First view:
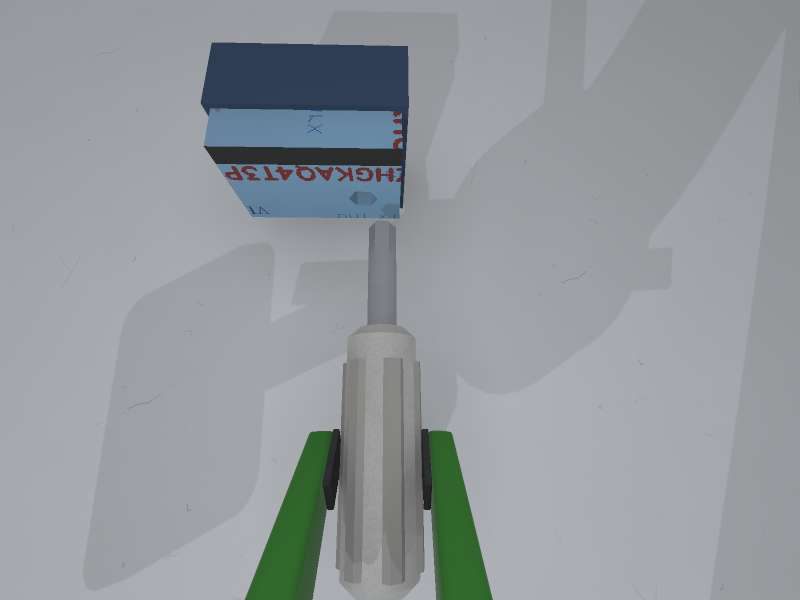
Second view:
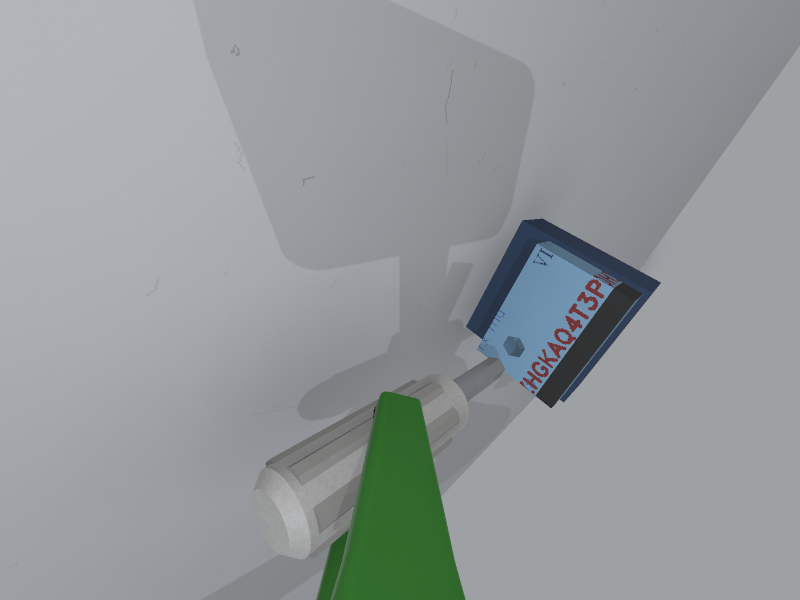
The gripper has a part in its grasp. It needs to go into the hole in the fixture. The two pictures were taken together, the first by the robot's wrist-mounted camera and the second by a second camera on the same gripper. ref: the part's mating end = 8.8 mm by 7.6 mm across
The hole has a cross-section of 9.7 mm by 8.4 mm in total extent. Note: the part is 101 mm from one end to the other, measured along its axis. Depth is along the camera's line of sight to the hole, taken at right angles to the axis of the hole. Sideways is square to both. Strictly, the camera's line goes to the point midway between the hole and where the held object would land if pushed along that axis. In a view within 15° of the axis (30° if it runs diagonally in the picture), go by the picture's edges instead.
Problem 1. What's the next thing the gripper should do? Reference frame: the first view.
Turn the part 2° clockwise, as seen from its tail end. Move the part 6.5 mm left and 0.7 mm farther from the camera. Then slide it straight in.
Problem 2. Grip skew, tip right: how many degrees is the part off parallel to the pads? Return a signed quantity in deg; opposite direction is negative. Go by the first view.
0
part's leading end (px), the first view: x=382, y=226
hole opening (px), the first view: x=363, y=198
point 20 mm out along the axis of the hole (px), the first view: x=361, y=253
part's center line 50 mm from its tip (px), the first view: x=381, y=381
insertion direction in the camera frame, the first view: [0.00, -0.96, 0.29]
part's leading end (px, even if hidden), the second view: x=495, y=366
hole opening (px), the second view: x=513, y=346
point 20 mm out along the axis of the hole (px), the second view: x=490, y=361
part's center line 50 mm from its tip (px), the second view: x=419, y=418
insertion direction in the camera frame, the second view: [0.65, -0.19, 0.73]
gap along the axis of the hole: 10.4 mm
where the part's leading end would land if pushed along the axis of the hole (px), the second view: x=507, y=358
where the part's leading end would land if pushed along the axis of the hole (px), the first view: x=382, y=198
